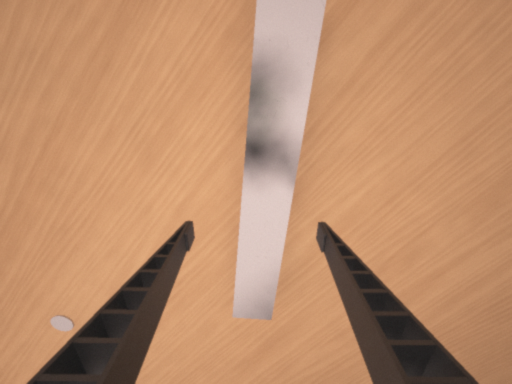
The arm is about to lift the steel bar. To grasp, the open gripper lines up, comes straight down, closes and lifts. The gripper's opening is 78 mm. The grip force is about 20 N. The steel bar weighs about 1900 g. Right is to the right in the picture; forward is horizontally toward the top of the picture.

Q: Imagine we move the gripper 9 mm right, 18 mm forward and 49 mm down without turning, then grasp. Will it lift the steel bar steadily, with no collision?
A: No

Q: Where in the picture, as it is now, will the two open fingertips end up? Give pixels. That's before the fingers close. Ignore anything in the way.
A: [217, 176] and [315, 177]

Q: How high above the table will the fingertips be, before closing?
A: 13 mm

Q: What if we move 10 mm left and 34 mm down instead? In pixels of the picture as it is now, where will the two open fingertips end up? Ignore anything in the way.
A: [191, 205] and [293, 205]

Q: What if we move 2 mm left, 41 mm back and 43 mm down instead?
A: [209, 242] and [298, 242]

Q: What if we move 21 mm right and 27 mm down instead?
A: [231, 209] and [337, 209]

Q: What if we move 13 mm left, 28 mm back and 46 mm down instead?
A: [195, 227] and [286, 228]

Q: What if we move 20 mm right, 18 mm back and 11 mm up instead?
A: [225, 264] and [350, 265]

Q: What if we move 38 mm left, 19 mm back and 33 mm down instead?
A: [158, 226] and [256, 227]

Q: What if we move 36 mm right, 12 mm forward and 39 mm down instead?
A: [251, 187] and [353, 188]
